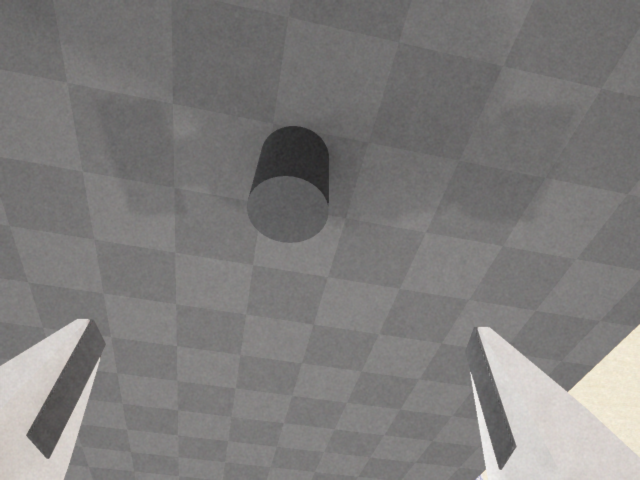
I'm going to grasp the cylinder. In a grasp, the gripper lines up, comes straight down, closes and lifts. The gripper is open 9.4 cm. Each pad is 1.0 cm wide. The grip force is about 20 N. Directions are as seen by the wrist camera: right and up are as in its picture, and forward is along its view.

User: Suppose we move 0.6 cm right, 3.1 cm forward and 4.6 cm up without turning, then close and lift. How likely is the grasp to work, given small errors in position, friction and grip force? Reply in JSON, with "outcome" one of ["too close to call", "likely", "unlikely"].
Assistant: {"outcome": "likely"}

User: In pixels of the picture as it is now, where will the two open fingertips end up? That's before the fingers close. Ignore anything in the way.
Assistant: [167, 171] and [455, 176]

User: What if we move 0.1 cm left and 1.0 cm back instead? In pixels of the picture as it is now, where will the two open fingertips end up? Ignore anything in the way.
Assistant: [73, 340] and [477, 349]

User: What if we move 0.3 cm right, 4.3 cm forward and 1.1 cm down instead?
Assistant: [172, 337] and [436, 343]

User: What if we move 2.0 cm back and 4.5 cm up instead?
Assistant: [51, 134] and [502, 141]

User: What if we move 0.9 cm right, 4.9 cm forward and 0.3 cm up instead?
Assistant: [192, 295] and [446, 300]
